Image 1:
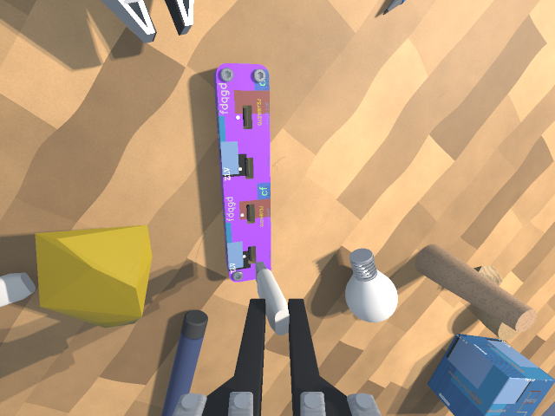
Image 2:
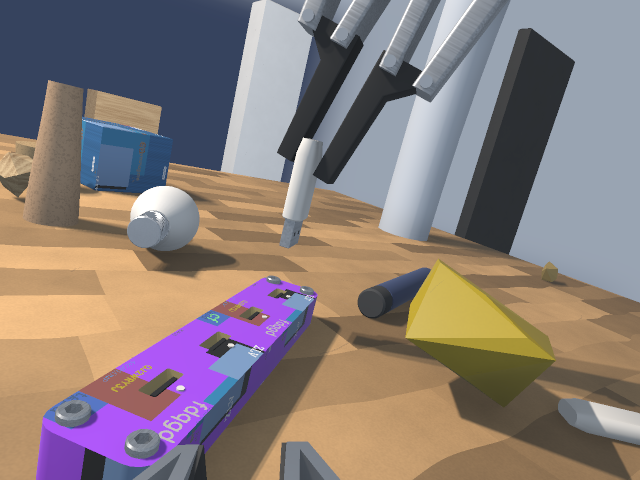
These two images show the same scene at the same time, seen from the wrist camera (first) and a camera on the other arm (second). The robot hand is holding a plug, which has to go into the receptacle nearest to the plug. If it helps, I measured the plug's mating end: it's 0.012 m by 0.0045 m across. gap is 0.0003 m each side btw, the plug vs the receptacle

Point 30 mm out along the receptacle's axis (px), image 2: (292, 228)
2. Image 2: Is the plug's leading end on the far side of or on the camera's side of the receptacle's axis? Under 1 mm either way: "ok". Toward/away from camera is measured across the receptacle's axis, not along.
Camera's side
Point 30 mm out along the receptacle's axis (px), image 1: (263, 281)
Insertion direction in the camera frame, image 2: [-0.23, 0.95, 0.21]
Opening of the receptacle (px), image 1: (252, 255)
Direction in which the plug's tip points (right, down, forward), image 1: [-0.27, -0.28, 0.92]
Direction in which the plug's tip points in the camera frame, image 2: [-0.24, 0.94, 0.25]
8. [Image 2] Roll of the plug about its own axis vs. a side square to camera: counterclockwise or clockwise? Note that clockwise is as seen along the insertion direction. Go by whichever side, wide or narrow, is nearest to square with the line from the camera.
Clockwise
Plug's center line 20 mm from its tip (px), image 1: (268, 290)
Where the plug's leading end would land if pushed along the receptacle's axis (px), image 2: (276, 295)
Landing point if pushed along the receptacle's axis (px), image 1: (250, 251)
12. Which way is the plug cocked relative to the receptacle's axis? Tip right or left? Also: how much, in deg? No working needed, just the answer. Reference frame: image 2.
0°
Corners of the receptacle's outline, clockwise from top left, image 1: (248, 246), (255, 245), (256, 263), (248, 264)
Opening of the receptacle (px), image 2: (277, 293)
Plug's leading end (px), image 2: (288, 244)
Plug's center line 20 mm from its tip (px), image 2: (299, 199)
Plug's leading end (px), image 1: (259, 271)
